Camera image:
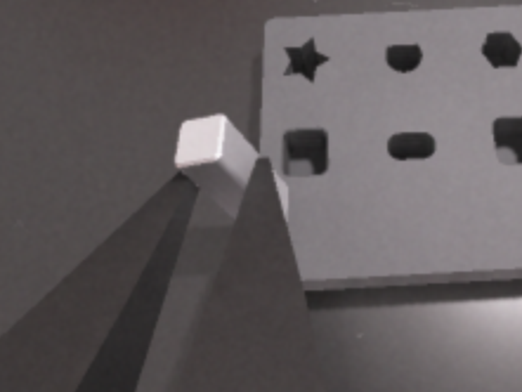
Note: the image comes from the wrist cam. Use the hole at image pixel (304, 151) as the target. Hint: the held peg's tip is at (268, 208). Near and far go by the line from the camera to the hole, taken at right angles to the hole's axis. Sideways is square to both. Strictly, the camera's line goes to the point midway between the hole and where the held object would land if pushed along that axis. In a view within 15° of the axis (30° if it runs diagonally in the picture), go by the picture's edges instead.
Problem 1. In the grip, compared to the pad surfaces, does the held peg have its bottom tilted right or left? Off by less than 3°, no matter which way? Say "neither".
Right
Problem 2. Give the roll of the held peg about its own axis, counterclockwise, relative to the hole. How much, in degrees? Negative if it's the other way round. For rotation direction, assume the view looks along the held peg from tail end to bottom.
1
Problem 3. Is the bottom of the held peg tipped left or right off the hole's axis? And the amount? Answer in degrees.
Right, 10°
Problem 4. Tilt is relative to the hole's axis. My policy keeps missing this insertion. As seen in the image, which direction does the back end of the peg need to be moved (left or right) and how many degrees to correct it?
Right, 10 degrees
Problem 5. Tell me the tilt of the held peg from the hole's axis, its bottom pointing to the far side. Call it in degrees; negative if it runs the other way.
-16
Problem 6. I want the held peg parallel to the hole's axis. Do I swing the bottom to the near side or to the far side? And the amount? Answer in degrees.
Far side, 16°
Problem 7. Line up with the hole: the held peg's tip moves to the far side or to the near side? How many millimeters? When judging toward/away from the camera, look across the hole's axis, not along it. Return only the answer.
Far side, 9 mm
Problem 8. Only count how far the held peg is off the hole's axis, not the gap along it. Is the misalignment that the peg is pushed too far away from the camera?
No
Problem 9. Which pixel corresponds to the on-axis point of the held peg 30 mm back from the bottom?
(215, 155)
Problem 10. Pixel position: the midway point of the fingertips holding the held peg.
(230, 165)
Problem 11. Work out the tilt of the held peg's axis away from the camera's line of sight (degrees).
33°
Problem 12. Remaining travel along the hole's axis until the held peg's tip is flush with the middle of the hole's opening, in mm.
2 mm
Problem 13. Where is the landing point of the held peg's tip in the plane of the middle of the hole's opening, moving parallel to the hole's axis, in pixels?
(269, 210)
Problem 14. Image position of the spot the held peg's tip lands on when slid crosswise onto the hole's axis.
(303, 149)
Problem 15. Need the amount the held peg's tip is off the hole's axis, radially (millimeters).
17 mm
